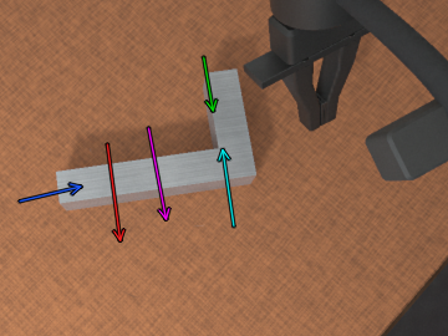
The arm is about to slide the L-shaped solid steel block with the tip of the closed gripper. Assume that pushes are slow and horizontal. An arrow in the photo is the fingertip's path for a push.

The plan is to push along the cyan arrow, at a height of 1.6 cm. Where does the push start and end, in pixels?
From (233, 226) to (222, 149)

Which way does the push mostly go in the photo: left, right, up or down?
up

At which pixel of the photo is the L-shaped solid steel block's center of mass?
(177, 159)

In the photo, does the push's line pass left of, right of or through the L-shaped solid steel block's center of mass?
Right of it

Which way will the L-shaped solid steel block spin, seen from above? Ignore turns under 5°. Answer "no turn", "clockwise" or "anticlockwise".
anticlockwise
